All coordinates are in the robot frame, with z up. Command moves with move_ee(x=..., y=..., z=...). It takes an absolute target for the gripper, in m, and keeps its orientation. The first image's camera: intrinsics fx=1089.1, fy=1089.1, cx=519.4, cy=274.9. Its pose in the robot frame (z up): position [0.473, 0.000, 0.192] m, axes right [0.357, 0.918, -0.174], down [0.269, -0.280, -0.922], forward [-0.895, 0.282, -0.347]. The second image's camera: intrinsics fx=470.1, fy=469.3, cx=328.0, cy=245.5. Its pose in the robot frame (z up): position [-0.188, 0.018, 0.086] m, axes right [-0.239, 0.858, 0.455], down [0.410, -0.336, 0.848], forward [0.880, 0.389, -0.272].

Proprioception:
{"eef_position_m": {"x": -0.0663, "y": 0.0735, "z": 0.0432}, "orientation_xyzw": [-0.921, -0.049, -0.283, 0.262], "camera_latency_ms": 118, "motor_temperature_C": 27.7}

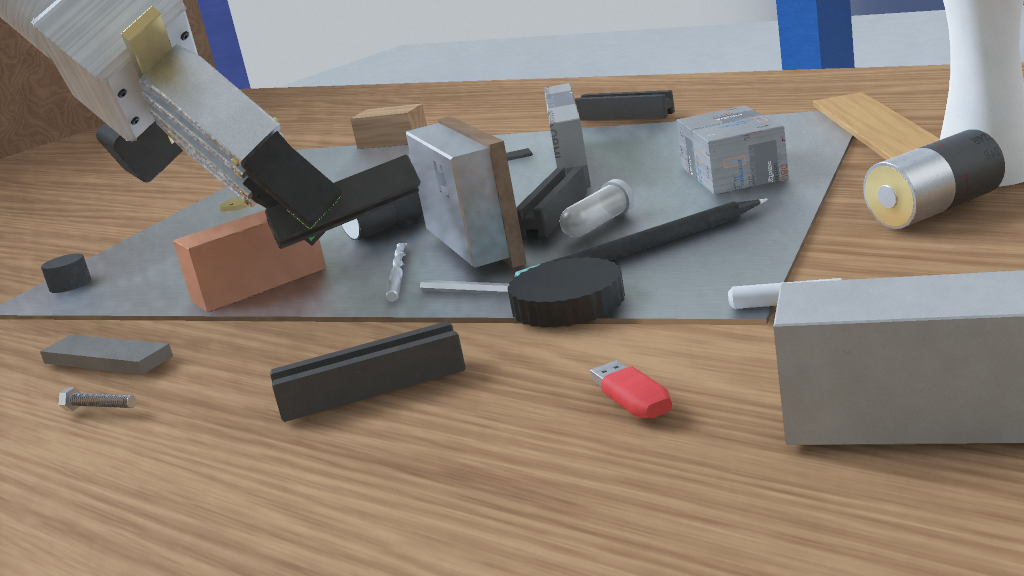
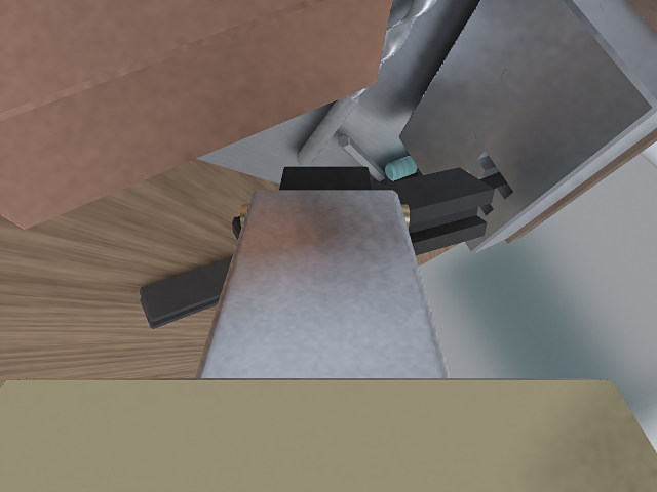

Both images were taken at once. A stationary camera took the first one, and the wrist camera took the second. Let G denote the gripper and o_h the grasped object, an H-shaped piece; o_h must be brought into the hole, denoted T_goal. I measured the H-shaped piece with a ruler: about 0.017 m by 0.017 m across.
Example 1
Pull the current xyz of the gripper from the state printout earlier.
{"x": -0.0663, "y": 0.0735, "z": 0.0432}

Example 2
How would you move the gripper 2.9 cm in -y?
move_ee(x=-0.0663, y=0.0445, z=0.0432)
